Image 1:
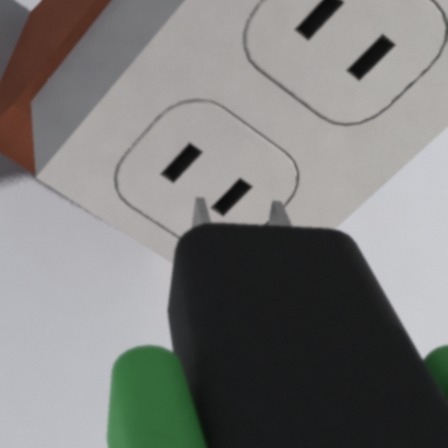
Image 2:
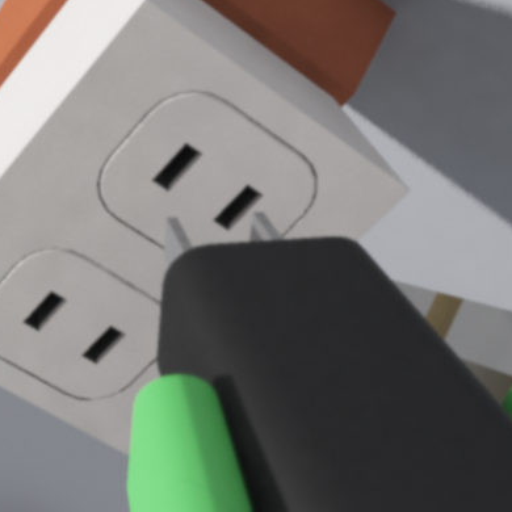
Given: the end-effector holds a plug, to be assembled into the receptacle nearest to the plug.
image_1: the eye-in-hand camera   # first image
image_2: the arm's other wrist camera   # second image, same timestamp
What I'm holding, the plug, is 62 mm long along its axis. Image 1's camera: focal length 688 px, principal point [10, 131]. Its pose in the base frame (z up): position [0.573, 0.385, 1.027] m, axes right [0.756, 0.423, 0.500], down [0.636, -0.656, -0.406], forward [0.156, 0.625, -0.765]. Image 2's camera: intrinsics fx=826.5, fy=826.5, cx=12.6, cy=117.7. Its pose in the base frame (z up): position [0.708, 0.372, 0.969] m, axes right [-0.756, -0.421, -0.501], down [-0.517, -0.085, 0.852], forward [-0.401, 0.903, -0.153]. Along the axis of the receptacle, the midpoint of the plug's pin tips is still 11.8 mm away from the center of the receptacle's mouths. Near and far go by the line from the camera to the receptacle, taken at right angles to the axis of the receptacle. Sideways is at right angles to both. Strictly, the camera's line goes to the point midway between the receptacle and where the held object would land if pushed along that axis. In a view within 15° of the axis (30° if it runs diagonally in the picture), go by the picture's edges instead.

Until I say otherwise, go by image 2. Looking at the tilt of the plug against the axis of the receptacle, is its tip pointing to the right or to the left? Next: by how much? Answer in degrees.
6° left

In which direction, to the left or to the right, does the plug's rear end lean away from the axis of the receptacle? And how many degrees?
6° right

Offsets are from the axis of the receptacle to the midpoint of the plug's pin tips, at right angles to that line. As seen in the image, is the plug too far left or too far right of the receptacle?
Too far left

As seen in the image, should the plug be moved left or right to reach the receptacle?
Right

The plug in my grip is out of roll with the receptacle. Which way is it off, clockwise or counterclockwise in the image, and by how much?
Counterclockwise, by 36°.

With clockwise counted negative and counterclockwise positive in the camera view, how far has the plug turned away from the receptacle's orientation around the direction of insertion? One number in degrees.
+36°
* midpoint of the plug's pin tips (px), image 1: [235, 213]
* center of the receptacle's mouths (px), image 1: [206, 180]
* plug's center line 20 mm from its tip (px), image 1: [260, 289]
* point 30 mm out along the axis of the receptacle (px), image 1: [258, 281]
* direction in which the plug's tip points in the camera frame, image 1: [0.10, -0.46, 0.88]
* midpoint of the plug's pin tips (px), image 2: [212, 231]
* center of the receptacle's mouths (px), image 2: [207, 187]
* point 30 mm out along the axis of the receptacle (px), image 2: [258, 311]
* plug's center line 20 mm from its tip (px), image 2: [263, 319]
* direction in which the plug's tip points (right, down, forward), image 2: [-0.10, -0.41, 0.91]
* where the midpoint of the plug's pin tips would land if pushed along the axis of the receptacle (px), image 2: [196, 189]
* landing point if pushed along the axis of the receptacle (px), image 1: [216, 178]
